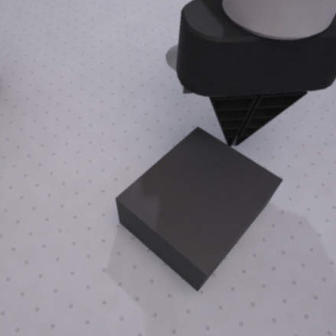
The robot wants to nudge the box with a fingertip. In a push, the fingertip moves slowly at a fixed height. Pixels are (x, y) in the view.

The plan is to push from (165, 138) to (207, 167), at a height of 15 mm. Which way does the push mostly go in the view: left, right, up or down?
right

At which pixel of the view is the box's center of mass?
(197, 202)

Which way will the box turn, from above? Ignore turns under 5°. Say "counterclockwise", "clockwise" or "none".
clockwise
